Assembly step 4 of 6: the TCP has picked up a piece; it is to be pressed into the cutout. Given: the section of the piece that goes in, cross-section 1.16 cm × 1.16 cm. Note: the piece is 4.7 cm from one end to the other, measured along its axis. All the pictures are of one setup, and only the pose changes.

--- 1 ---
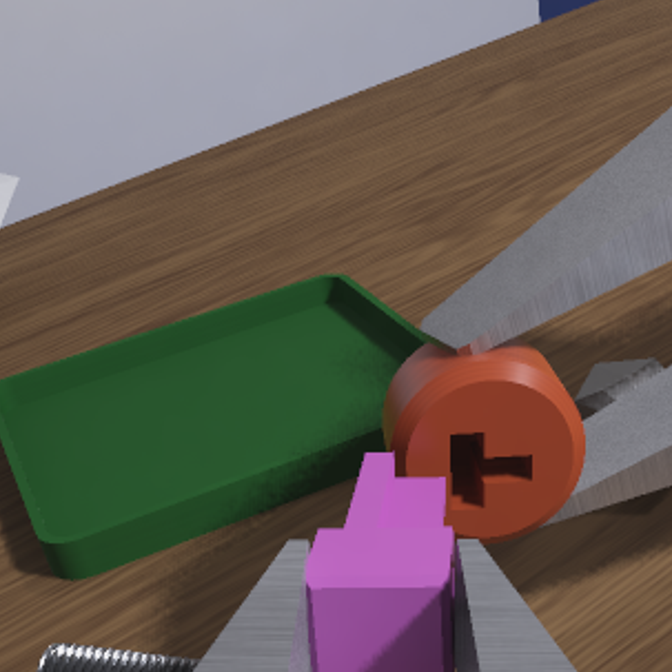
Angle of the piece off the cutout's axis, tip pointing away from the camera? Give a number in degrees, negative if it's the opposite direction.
+4.0
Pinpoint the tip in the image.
(406, 487)

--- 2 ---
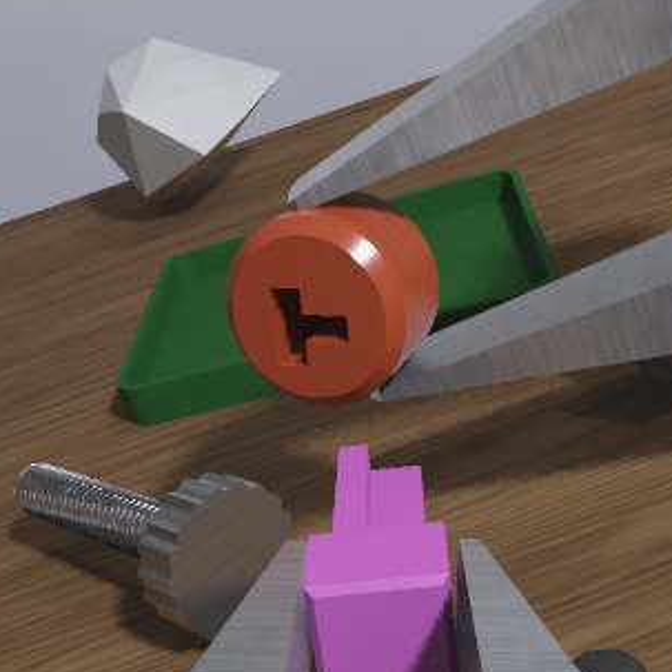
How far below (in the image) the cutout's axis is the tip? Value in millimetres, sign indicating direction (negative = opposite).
+16.5
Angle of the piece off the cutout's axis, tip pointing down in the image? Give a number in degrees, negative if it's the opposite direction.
+3.1
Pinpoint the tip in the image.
(382, 478)

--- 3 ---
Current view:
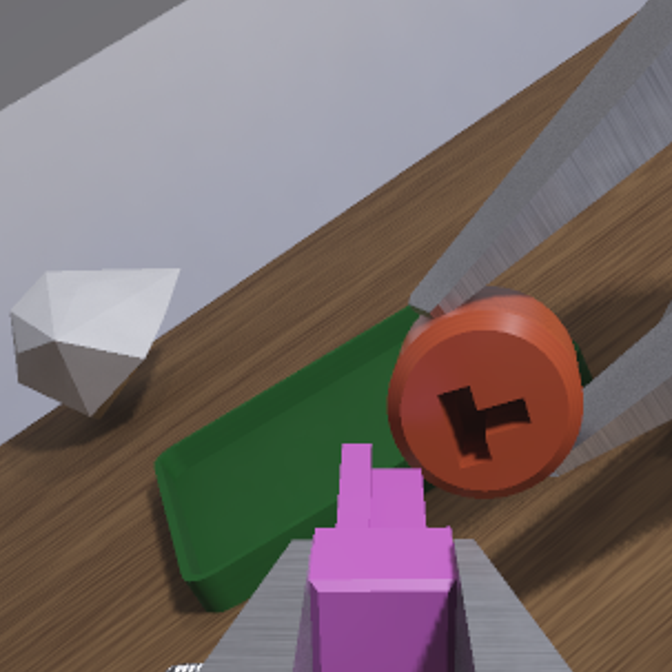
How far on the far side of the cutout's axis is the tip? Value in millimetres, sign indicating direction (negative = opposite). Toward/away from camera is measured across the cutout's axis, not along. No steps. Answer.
+7.7
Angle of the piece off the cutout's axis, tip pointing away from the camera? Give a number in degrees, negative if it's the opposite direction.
-1.1
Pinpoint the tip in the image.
(382, 478)

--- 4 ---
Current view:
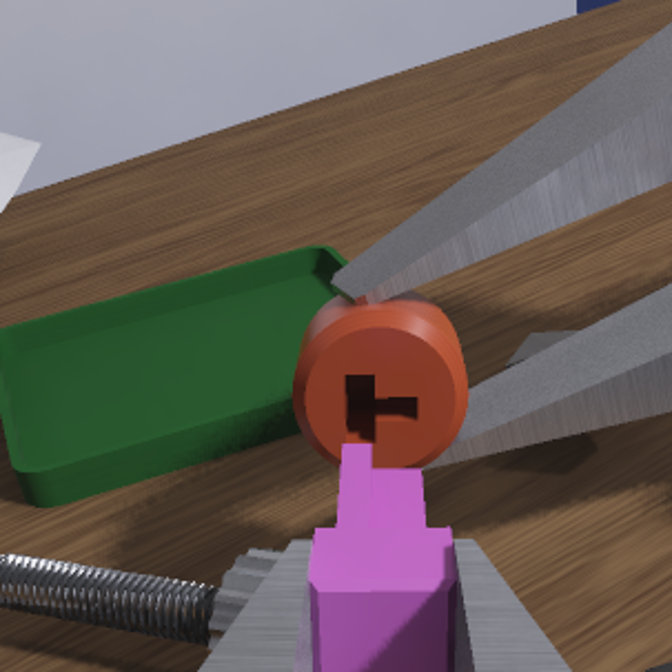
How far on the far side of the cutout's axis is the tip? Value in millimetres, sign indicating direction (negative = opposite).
0.0
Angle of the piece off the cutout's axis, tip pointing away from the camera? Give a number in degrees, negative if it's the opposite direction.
0.0
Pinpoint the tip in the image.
(382, 478)

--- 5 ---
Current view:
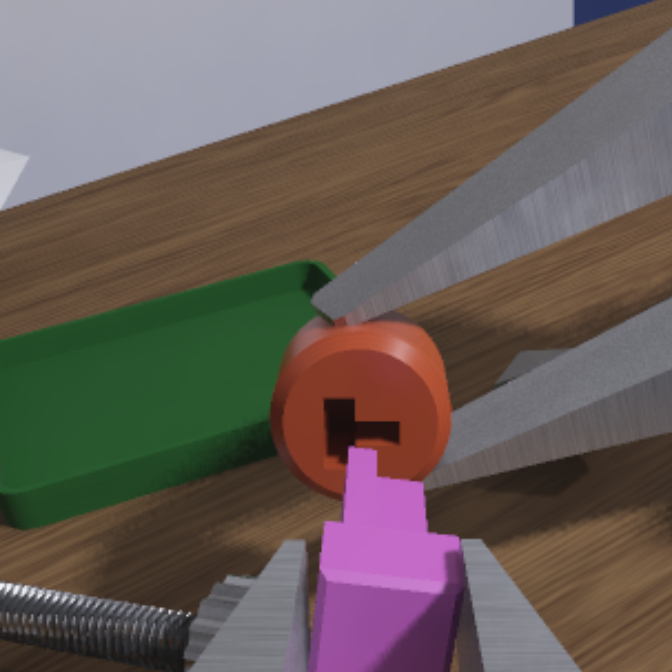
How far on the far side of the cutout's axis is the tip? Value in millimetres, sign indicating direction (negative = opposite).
-0.1
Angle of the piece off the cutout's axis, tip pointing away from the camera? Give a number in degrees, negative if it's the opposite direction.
+1.5
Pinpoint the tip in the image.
(383, 487)
